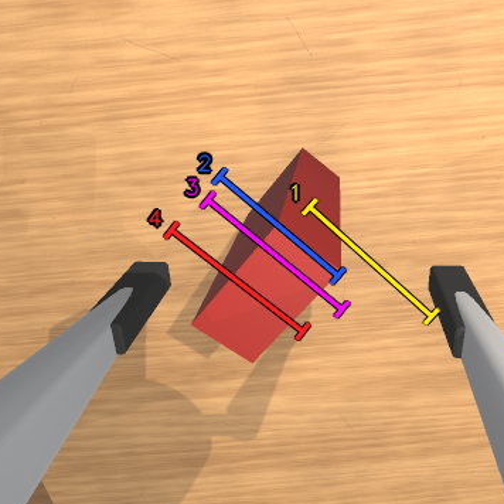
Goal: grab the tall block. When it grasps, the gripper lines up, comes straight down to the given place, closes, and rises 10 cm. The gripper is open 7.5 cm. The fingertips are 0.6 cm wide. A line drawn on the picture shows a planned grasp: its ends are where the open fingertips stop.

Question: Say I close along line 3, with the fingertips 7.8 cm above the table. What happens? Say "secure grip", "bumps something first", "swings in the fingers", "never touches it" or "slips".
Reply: secure grip
